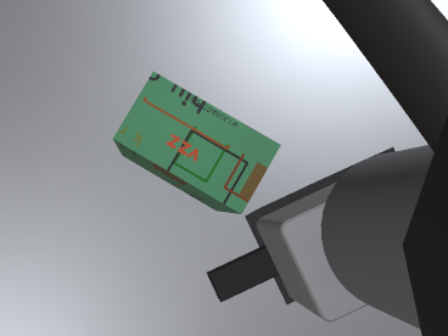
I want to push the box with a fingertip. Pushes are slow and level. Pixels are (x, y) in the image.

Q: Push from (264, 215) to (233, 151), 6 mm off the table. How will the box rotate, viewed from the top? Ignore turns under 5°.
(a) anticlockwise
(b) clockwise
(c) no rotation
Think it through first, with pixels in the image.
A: In the image, it goes mostly up.
The center of mass is at (189, 151). Projected to the push's height, it's at (184, 156).
The push's line passes right of the center of mass.
Pushing up, right of the center of mass, turns it counterclockwise.
Answer: a
